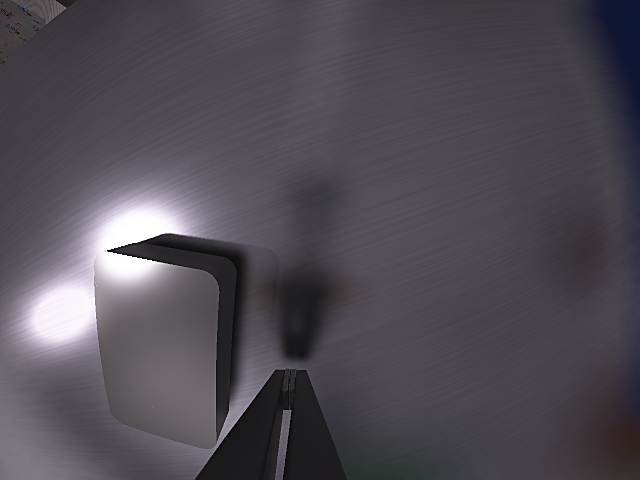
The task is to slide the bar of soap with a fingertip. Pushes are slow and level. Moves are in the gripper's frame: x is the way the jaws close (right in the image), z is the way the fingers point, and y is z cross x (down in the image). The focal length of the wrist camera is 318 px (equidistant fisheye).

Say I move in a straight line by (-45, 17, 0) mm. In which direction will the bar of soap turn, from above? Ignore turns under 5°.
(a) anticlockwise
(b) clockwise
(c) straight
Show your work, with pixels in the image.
The push goes from (291, 378) to (191, 402).
In the image, it goes mostly left.
The center of mass is at (164, 349).
The push's line passes below the center of mass.
Pushing left, below the center of mass, turns it clockwise.
Answer: b

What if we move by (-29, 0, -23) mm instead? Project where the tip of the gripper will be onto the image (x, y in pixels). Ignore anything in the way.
(203, 408)

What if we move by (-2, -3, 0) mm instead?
(286, 371)

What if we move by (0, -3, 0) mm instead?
(291, 371)
